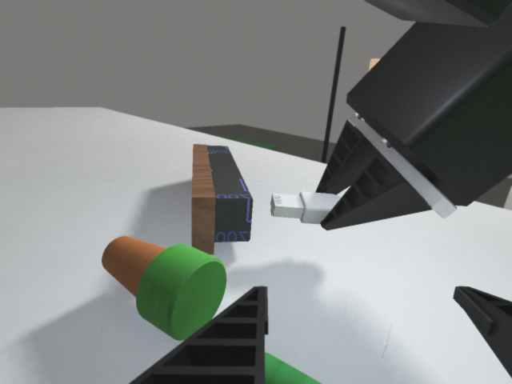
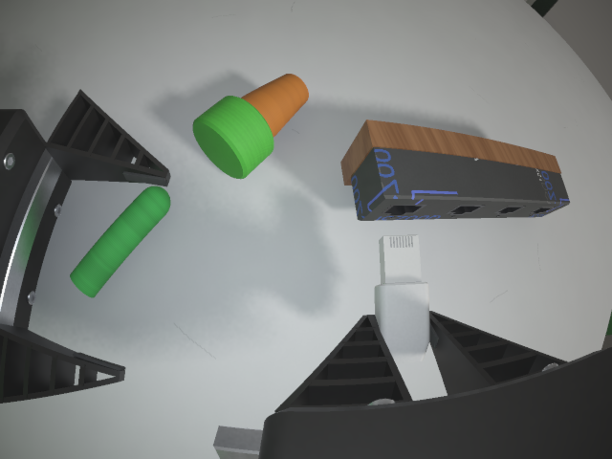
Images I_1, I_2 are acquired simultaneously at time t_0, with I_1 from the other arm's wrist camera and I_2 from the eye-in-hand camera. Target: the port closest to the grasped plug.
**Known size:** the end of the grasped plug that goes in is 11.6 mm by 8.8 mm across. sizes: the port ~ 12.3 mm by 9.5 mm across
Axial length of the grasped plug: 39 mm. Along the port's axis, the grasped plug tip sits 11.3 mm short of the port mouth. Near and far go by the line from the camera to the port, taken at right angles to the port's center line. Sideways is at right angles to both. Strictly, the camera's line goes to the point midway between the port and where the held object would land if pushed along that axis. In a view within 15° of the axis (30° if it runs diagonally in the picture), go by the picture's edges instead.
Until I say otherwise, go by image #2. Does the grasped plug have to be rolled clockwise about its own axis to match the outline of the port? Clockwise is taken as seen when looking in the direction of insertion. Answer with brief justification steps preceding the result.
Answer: Across its tip, its midline runs from (380, 237) to (414, 237)
Matched to the port, that would run from (382, 236) to (413, 237)
So it's rolled about 13° counterclockwise
Answer: yes

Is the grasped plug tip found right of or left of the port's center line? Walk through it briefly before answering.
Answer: Tip at (398, 237), port at (403, 209)
Gap along the axis ≈ 11.3 mm
Pushed straight in, it lands at (392, 204)
Its miss has a component of 10.4 px left
Scale that way ≈ 2.86 px/mm
Offset = 10.4 / 2.86 = 3.6 mm
Answer: left

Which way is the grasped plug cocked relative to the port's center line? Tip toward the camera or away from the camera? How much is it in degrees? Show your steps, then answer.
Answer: If it were straight, the grasped plug would be seen about 78° from end-on
It's seen about 78° from end-on
Its rear end leans 78 - 78 = 0°
Answer: 0°

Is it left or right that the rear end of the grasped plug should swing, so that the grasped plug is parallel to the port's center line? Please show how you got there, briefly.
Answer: Tip at (398, 237)
30 mm back along its center line: (401, 331)
If it were straight, that would be at (411, 330)
The difference has a component of 9.4 px left
At about 3.19 px/mm, that's 9.4 / 3.19 = 2.9 mm
Its rear end leans asin(2.9 / 30) = 6° that way, so its tip points right
Answer: right

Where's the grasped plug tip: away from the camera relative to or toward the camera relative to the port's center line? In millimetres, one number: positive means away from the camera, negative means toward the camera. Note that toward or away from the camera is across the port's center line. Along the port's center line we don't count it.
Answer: -7.9

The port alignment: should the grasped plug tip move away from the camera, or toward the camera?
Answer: away

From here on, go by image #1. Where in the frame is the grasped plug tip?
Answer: (272, 204)

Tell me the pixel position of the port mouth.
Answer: (248, 207)

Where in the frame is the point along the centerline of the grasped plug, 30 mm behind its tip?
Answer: (328, 209)

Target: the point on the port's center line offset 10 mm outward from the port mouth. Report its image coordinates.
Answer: (266, 207)

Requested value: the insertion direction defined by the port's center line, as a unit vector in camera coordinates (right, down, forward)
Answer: [-0.98, 0.00, -0.19]

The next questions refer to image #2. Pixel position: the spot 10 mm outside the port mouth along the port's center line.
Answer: (408, 236)

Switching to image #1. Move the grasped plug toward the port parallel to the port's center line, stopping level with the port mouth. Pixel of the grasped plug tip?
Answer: (250, 204)

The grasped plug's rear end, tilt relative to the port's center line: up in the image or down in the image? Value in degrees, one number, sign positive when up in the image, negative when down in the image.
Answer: -5

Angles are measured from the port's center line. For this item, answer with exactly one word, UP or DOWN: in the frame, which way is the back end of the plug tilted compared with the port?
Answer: DOWN
